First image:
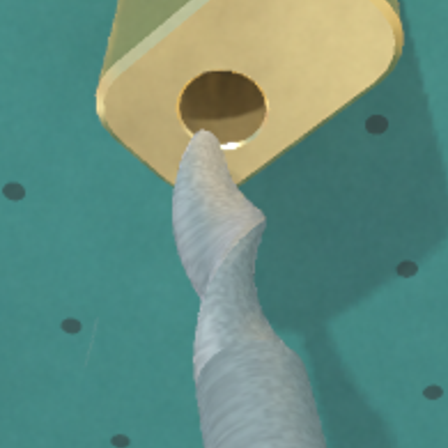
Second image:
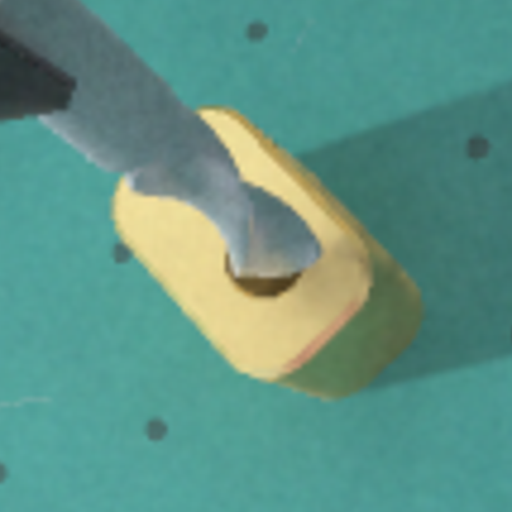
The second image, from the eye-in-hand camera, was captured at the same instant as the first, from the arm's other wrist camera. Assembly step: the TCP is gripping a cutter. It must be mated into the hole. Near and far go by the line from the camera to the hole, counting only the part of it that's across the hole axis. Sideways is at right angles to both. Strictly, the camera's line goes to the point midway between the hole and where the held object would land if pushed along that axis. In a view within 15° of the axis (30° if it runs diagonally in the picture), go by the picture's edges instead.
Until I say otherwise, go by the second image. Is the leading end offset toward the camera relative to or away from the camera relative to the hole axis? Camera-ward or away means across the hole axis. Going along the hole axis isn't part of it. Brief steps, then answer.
The second image: leading end at (283, 258), hole at (265, 256)
The first image: leading end at (208, 167), hole at (222, 110)
Let g be the gap along the axis, d the offset away from the second image's camera, and s the offset downward in the second image
s ≈ -1.2 mm
In the second image it looks -2.4 mm out along the axis: 0.38 g + 0.93 d + 0.01 s = -2.4
In the first image it looks 8.6 mm out along the axis: 0.53 g - 0.75 d - 0.39 s = 8.6
Solving: g = 7.4 mm, d = -5.6 mm
So: toward
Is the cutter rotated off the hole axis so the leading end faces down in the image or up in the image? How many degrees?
down, 5°
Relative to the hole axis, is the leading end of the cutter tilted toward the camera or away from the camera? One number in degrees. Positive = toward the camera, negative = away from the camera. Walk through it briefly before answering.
If it were straight, the cutter would be seen about 22° from end-on
It's seen about 30° from end-on
Its rear end leans 30 - 22 = 8° away from the camera, so its leading end points toward the camera
So: +8
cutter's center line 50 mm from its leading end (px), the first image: (253, 391)
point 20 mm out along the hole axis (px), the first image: (216, 187)
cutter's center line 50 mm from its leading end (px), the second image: (127, 119)
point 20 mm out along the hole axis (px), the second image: (220, 230)
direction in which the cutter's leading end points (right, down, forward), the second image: [0.34, 0.14, 0.93]
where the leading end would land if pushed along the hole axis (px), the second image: (298, 267)
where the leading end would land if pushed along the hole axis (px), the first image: (210, 139)
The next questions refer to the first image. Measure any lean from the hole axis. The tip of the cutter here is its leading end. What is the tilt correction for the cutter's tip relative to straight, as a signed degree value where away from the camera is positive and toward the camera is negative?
-5°
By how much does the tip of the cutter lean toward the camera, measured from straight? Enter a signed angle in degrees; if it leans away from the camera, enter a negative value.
-5°
